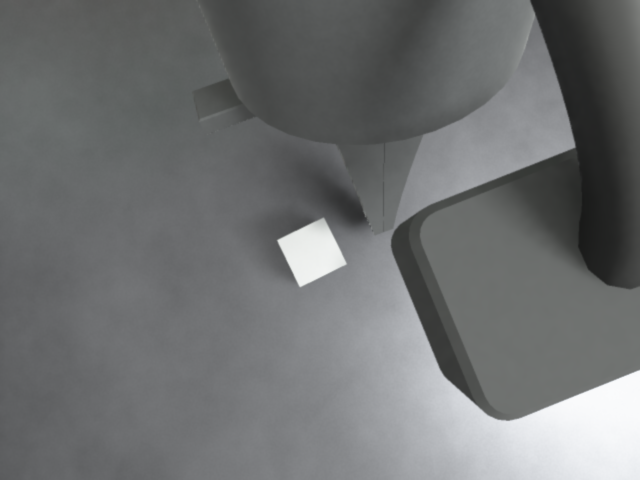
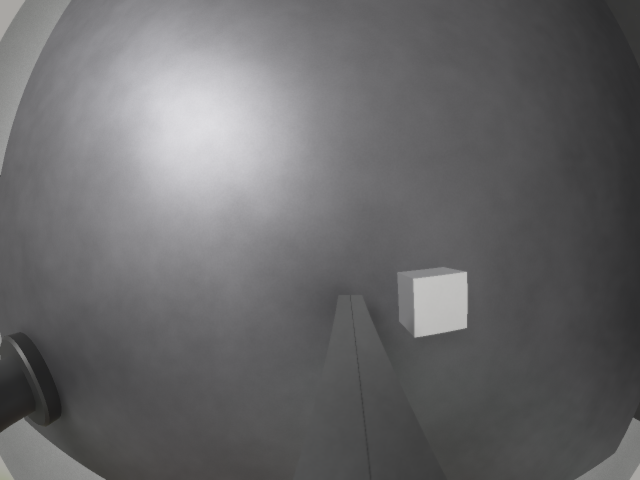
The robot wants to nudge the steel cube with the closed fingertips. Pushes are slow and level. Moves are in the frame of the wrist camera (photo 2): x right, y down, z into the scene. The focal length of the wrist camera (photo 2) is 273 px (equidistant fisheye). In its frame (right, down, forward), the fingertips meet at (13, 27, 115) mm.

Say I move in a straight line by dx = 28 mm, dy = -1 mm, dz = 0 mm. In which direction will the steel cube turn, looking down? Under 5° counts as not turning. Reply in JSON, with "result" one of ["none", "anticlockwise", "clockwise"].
{"result": "none"}

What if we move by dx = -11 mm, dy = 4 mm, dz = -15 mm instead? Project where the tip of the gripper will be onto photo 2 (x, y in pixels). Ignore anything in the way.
(324, 323)

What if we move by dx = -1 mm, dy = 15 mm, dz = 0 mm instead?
(345, 336)
